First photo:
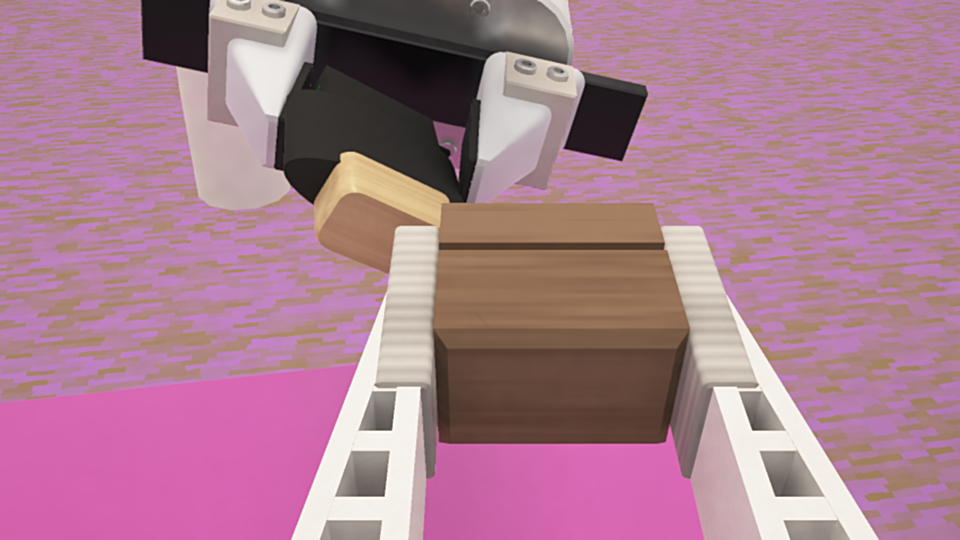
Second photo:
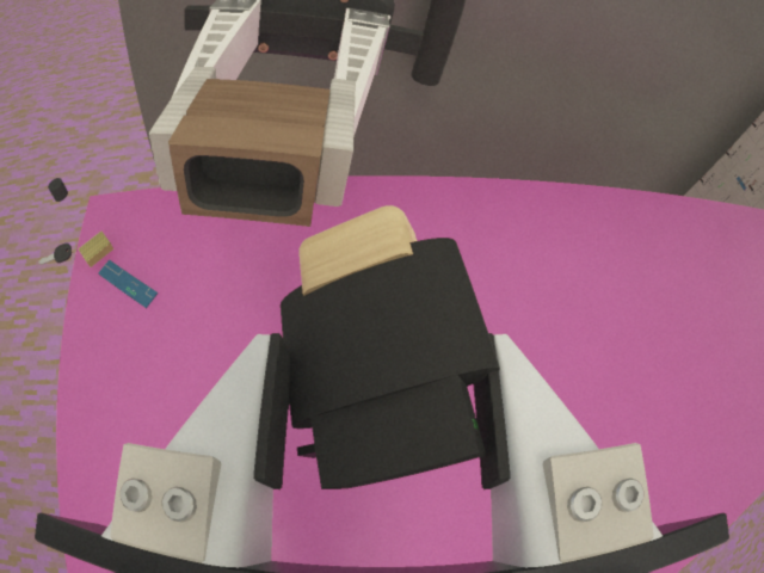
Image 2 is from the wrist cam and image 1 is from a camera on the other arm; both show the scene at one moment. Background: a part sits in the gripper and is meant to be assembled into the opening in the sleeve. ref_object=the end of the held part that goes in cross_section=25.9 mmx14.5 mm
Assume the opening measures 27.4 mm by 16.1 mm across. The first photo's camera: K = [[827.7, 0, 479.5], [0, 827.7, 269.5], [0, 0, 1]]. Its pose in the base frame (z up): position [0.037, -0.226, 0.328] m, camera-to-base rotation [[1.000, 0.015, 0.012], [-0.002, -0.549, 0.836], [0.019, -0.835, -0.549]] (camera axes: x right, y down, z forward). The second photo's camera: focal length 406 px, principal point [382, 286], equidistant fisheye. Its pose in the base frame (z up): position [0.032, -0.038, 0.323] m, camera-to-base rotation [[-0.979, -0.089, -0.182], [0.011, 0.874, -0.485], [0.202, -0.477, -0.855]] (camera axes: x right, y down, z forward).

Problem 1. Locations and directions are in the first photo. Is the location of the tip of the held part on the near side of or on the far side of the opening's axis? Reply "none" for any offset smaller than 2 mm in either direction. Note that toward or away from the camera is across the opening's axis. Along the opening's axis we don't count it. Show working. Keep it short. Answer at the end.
The first photo: tip at [388, 240], opening at [543, 258]
The second photo: tip at [356, 239], opening at [242, 187]
Let g be the gap along the axis, d the offset away from the first photo's camera, and s the offset to the right in the first photo
s ≈ -28.3 mm
In the first photo it looks 6.2 mm out along the axis: 0.61 g - 0.78 d - 0.12 s = 6.2
In the second photo it looks 4.1 mm out along the axis: 0.7 g + 0.69 d + 0.2 s = 4.1
Solving: g = 9.9 mm, d = 4.1 mm
Final answer: far side
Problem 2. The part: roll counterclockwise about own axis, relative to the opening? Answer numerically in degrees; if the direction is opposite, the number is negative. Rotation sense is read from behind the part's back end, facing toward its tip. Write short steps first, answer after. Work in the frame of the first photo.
Across its tip, its midline runs from [329, 215] to [443, 264]
Matched to the opening, that would run from [322, 247] to [453, 234]
So it's rolled about 34° counterclockwise
Final answer: 34
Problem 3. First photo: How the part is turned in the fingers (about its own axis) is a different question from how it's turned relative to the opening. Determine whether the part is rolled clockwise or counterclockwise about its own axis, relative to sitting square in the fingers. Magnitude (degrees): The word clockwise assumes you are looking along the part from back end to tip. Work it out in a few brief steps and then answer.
Across its tip, its midline runs from [329, 215] to [443, 264]
Square in the fingers, that would run from [322, 234] to [452, 246]
So it's rolled about 21° counterclockwise
Final answer: counterclockwise, 21°
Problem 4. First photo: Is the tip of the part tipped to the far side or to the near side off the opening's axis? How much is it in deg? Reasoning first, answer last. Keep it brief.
Tip at [388, 240]
50 mm back along its center line: [371, 116]
If it were straight, that would be at [406, 113]
The difference has a component of 2.3 px to the far side
At about 3.83 px/mm, that's 2.3 / 3.83 = 0.6 mm
Its back end leans asin(0.6 / 50) = 1° that way, so its tip points to the near side
Final answer: near side, 1°
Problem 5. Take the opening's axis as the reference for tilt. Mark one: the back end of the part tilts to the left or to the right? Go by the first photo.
left
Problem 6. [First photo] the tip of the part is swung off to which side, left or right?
right
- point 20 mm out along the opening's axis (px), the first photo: [537, 195]
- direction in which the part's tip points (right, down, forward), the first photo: [0.17, 0.61, -0.78]
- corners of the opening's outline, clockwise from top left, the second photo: [185, 157], [301, 167], [296, 215], [193, 206]
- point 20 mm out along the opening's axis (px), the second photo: [224, 252]
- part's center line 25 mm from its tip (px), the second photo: [375, 335]
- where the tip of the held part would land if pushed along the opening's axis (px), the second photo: [356, 209]
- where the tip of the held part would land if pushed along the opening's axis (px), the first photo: [383, 272]
